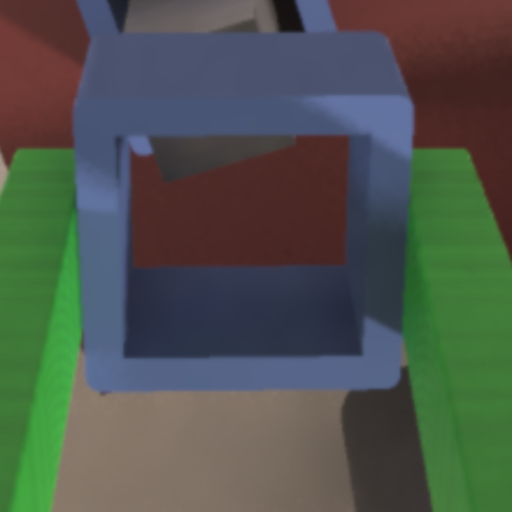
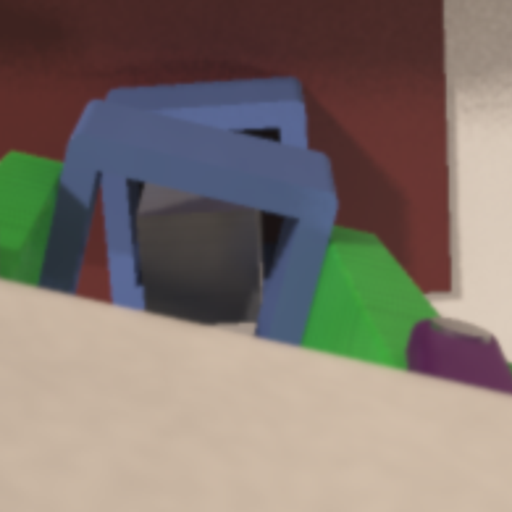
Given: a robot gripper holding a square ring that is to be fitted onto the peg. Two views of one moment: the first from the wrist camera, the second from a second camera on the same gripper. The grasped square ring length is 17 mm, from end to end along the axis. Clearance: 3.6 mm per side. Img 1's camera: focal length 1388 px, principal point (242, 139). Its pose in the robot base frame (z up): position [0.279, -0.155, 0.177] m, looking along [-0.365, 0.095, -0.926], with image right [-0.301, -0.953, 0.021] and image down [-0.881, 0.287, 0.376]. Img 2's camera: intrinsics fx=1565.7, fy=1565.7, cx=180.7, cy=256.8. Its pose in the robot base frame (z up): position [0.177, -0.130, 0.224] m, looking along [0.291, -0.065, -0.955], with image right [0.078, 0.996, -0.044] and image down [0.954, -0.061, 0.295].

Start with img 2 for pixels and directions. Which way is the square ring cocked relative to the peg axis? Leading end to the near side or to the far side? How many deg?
0.0°
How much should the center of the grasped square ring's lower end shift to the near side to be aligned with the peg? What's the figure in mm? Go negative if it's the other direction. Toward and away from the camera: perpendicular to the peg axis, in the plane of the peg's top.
-4.9
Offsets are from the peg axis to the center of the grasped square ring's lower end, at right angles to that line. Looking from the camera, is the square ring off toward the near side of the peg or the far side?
Near side
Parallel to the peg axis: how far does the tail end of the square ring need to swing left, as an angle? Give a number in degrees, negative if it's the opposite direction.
0.0
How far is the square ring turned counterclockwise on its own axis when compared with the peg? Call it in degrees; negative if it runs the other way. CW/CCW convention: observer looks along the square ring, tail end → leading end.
-17.6
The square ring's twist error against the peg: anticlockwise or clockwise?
The twist error is clockwise.
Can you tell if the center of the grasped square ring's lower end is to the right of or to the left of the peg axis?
left
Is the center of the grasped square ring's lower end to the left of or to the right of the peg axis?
left
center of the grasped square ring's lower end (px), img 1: (239, 169)
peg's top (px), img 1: (208, 102)
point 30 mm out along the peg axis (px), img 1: (207, 234)
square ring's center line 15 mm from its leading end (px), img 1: (242, 237)
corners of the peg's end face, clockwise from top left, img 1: (118, 59), (254, 17), (295, 144), (164, 183)
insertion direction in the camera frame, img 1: [-0.02, -0.38, 0.93]
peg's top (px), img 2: (200, 269)
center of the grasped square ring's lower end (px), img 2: (182, 242)
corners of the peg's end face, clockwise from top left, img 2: (136, 216), (255, 209), (262, 322), (146, 329)
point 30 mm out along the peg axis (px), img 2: (190, 360)
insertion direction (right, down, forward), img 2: [0.04, -0.29, 0.95]
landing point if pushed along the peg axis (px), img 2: (184, 227)
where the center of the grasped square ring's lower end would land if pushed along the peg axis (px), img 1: (238, 145)
